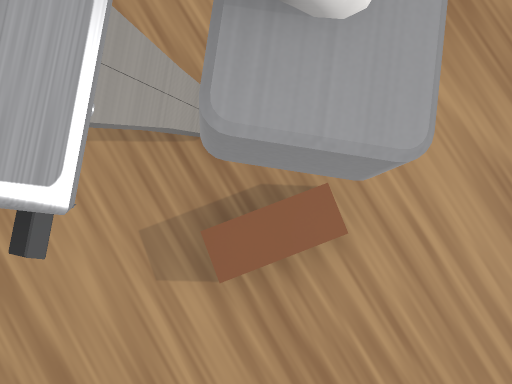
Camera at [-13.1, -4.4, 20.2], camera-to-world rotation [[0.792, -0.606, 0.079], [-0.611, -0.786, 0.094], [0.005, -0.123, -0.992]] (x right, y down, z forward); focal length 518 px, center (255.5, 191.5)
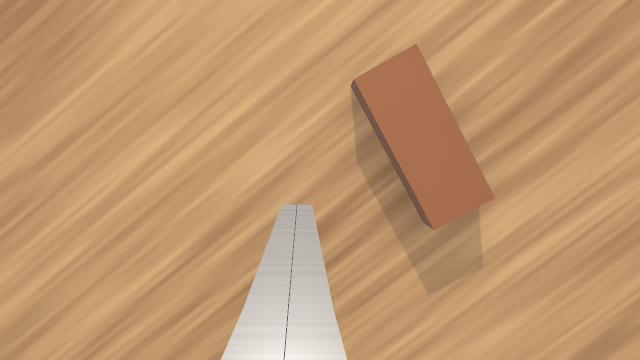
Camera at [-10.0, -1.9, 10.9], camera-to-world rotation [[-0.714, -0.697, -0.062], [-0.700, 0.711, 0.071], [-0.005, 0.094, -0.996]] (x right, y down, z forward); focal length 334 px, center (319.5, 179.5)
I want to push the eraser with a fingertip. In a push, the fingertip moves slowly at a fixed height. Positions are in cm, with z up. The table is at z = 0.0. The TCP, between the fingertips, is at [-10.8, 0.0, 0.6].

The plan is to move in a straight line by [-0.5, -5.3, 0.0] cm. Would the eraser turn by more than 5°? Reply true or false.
true

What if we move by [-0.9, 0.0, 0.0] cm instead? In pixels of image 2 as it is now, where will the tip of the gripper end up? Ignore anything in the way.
[317, 230]

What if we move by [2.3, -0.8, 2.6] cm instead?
[239, 136]

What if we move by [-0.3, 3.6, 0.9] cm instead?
[216, 310]

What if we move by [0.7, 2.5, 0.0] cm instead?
[227, 251]
